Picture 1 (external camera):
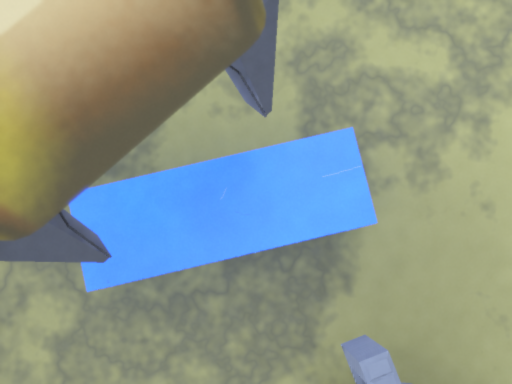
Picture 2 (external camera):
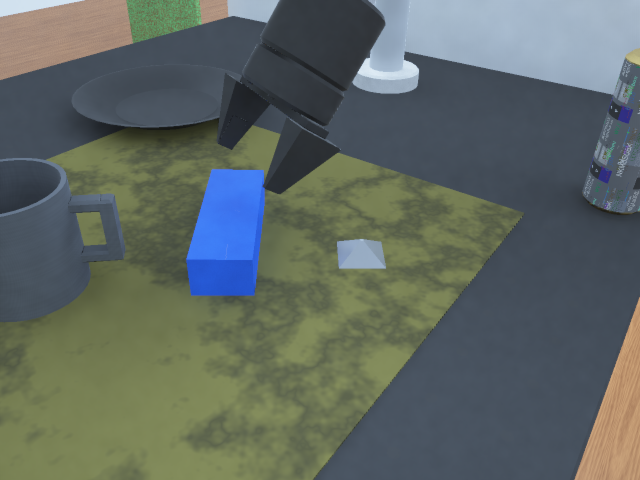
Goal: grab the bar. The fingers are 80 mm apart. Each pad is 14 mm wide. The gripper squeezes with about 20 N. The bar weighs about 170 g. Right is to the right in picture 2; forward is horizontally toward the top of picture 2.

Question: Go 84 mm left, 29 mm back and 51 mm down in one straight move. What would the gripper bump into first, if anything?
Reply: The bar
